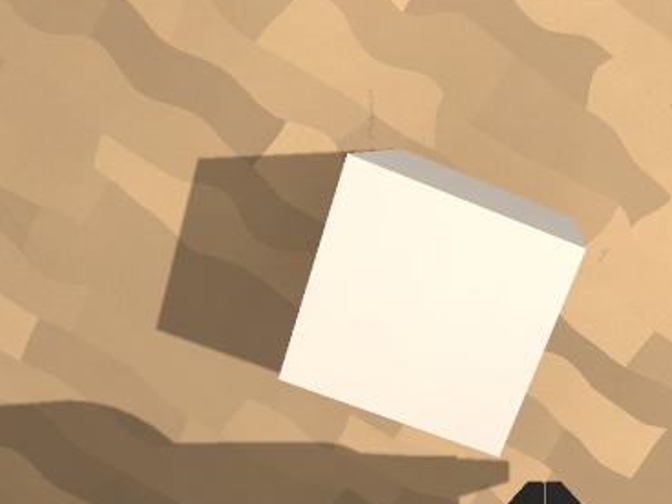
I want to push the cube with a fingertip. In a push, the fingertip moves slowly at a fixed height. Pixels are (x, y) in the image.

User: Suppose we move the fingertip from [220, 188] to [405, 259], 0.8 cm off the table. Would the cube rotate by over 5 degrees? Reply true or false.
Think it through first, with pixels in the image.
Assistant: In the image, it goes mostly right.
The center of mass is at [445, 288]. Projected to the push's height, it's at [454, 275].
The push's line passes through the center of mass.
Pushing right, through the center of mass, slides it with almost no turn.
Answer: false
